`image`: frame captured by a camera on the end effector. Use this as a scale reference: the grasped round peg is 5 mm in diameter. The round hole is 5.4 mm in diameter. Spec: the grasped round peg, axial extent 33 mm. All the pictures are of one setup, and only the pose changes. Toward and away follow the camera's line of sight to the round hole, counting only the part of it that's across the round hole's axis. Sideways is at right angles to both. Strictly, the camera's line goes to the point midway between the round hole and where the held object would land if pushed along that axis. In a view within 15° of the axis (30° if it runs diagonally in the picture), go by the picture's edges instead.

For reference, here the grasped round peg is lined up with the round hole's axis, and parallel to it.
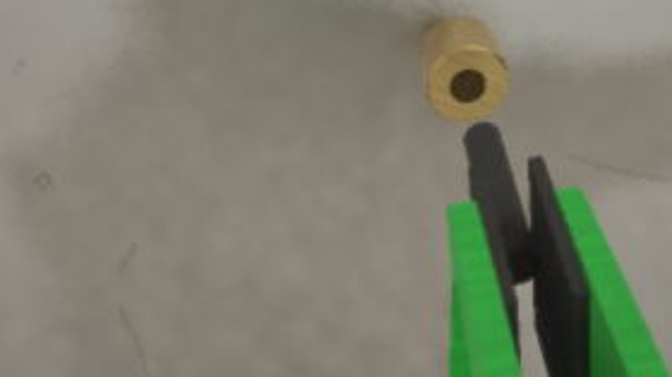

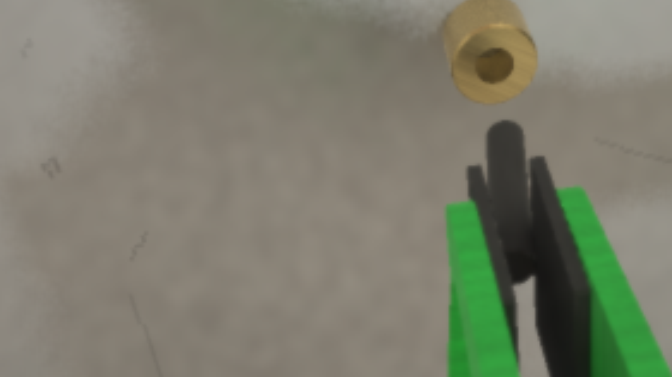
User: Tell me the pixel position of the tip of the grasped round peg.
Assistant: (504, 136)

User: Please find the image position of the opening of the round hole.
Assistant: (494, 65)

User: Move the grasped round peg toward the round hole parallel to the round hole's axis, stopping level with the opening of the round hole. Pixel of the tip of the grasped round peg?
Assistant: (492, 97)

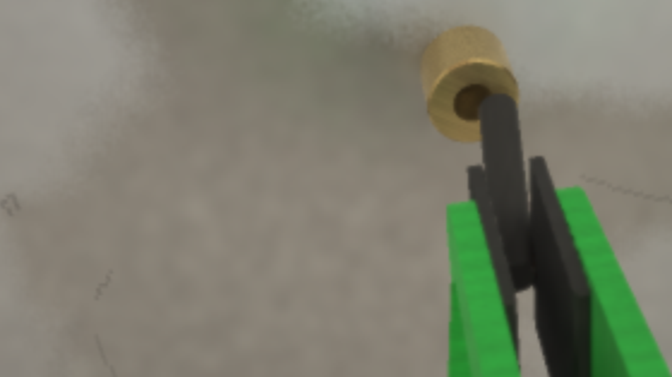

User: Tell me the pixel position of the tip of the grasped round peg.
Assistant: (497, 107)

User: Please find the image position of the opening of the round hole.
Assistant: (473, 102)

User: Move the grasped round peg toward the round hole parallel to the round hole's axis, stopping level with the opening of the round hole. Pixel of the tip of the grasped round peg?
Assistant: (497, 106)

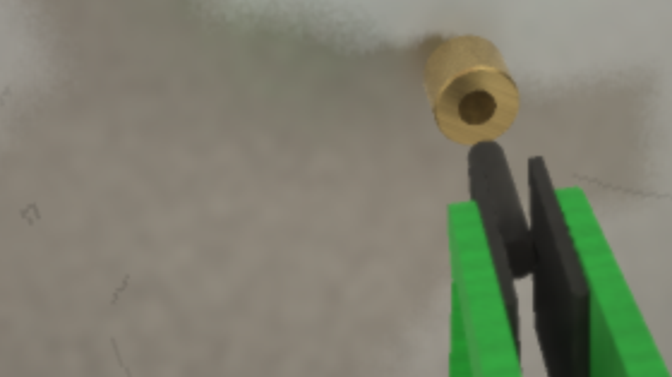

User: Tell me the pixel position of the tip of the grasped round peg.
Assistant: (485, 156)

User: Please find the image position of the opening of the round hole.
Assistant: (477, 107)

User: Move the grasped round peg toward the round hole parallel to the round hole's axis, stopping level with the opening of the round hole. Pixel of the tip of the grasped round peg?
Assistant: (474, 128)

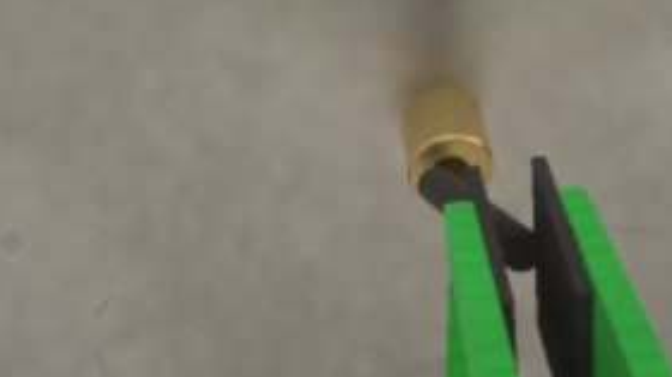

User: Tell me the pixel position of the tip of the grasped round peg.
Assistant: (434, 184)

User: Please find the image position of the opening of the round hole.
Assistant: (451, 171)

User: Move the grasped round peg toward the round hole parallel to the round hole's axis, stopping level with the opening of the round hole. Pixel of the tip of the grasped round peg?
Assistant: (431, 169)

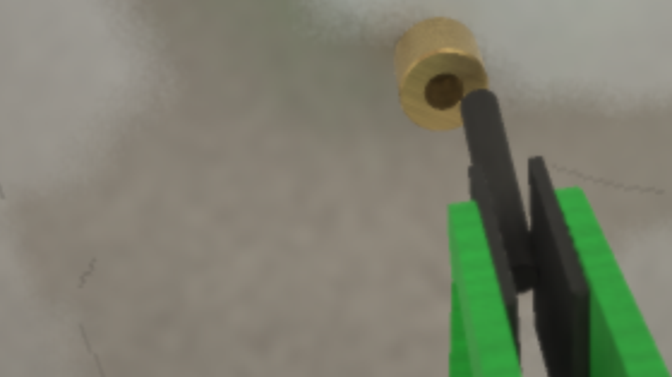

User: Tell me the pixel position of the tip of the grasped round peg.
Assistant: (478, 103)

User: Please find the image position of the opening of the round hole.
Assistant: (443, 91)

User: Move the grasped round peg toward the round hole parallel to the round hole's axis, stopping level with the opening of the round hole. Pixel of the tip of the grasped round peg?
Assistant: (473, 86)

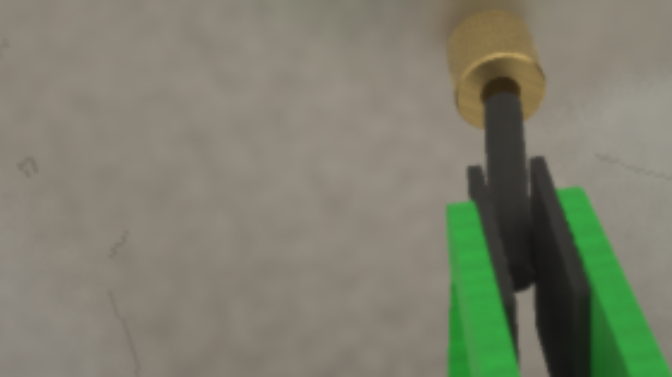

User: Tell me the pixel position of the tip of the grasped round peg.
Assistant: (502, 106)

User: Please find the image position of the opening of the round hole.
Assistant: (500, 94)

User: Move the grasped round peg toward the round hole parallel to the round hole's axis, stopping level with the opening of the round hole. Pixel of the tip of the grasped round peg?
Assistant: (499, 94)

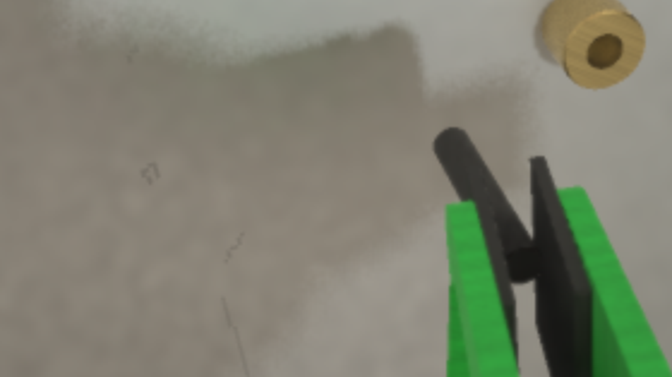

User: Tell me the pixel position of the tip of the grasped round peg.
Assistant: (450, 143)

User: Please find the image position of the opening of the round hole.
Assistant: (604, 51)

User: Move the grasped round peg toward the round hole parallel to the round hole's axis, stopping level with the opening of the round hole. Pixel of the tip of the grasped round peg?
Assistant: (425, 89)
